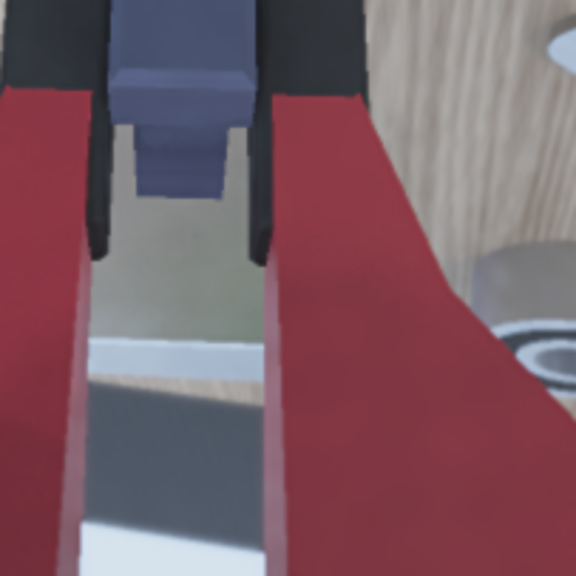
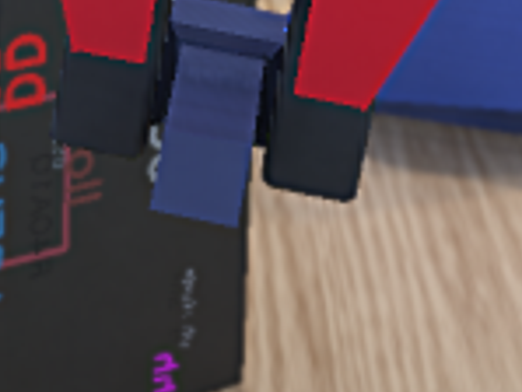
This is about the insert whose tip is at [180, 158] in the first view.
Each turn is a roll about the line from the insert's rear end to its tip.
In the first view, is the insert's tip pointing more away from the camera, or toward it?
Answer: Away
